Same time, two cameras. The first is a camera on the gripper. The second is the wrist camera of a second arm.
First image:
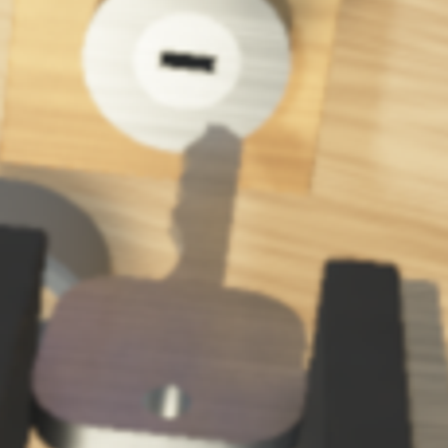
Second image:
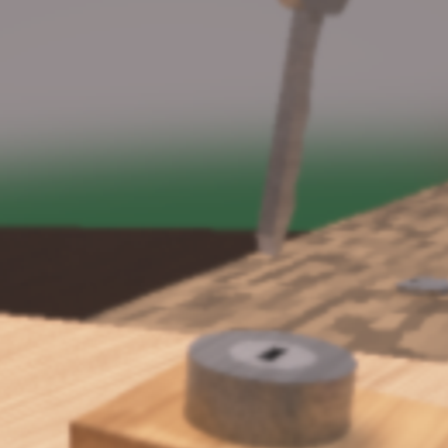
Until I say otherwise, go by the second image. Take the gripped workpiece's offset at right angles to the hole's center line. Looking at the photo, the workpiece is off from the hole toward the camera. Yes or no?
Yes

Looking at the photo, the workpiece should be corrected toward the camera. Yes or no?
No

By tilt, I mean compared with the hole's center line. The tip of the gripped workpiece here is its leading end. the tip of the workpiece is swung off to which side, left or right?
left

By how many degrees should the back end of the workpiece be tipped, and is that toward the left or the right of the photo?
4.7°, toward the left.
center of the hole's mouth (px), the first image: (187, 61)
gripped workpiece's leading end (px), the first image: (215, 133)
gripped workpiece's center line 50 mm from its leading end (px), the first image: (166, 406)
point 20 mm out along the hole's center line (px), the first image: (174, 150)
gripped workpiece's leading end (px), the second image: (270, 254)
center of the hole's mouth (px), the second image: (272, 354)
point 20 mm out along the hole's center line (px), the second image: (284, 218)
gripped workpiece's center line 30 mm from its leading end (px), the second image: (306, 37)
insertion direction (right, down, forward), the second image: [-0.06, 0.93, 0.37]
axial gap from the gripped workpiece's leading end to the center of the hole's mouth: 15.5 mm
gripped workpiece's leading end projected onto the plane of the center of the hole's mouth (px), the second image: (261, 361)
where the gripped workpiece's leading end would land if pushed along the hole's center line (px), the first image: (222, 65)
